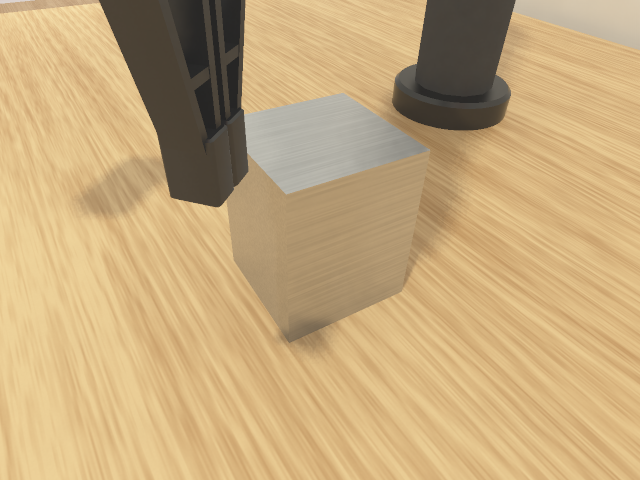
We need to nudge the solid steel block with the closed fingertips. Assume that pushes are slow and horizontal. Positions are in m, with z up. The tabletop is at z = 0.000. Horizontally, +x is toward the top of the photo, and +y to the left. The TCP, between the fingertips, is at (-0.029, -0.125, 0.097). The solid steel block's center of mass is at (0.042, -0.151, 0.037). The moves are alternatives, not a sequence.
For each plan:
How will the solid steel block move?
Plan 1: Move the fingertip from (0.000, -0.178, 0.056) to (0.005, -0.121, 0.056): It slides, and turns clockwise by about 25° (seen from above).
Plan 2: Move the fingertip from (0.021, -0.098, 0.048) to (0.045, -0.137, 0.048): It slides, and turns clockwise by about 25° (seen from above).
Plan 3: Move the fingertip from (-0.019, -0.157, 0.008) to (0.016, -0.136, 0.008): It slides, and turns clockwise by about 25° (seen from above).
